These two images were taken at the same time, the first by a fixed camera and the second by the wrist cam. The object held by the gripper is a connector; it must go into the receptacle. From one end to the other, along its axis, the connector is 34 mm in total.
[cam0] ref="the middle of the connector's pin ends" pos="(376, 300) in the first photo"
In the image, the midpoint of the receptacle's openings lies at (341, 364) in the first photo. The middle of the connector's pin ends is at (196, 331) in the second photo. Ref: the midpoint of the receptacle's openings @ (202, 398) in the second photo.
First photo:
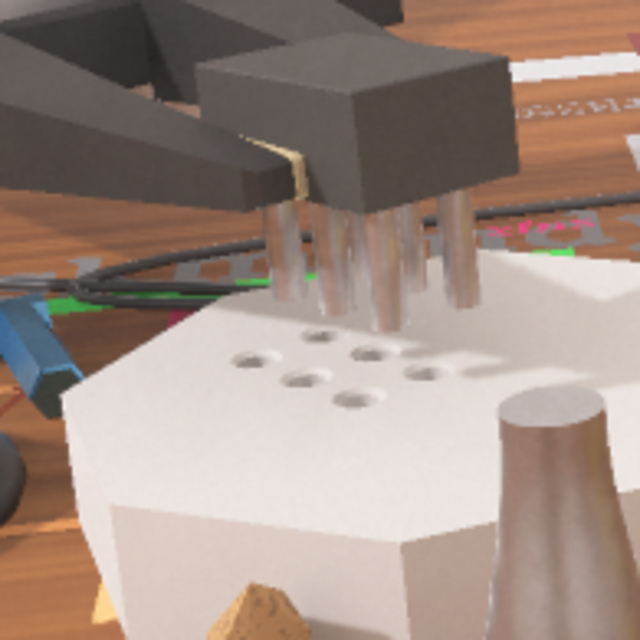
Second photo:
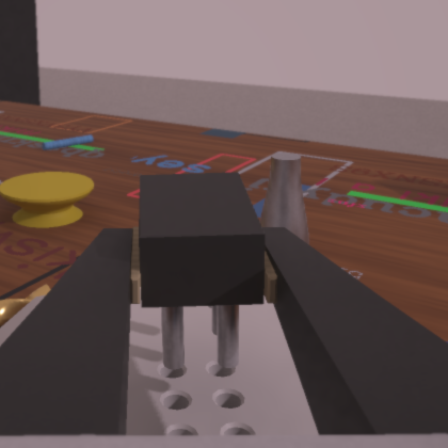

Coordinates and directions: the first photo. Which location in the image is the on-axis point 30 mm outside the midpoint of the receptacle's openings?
(319, 160)

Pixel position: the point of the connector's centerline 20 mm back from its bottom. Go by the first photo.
(360, 158)

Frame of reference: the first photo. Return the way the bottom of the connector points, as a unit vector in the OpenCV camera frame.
[0.07, 0.97, 0.24]

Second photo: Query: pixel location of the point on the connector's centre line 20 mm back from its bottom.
(195, 255)

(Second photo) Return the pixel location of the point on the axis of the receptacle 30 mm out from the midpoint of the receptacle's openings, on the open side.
(203, 276)

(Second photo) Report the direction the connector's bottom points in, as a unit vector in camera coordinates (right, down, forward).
[0.04, 0.96, 0.26]

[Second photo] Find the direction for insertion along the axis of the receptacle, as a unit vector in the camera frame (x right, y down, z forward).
[0.01, 0.98, 0.21]

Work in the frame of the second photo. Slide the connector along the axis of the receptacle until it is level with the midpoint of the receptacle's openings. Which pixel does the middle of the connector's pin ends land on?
(196, 375)

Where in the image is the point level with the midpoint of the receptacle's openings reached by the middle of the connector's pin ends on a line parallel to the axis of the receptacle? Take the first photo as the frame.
(384, 379)

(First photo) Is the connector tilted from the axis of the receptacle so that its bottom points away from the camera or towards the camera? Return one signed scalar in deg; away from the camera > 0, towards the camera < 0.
-3

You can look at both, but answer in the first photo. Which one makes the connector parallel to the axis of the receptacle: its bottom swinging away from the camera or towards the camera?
Away

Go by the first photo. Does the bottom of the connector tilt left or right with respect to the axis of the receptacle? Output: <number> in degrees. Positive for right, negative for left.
0

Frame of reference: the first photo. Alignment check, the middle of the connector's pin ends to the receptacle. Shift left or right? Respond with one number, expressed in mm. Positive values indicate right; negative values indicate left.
-5.6

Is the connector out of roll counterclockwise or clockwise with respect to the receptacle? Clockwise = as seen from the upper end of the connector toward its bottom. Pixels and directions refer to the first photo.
Clockwise

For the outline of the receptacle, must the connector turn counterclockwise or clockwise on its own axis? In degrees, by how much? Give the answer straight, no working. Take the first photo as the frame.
2° counterclockwise

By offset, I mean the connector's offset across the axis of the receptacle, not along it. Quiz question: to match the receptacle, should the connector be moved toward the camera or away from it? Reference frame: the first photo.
Away from it

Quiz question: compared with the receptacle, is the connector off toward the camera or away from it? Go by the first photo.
Toward it

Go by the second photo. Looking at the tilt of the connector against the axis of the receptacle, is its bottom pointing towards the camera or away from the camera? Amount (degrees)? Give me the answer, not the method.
3° away

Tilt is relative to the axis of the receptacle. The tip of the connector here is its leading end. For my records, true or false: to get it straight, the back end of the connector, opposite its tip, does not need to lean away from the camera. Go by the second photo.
False
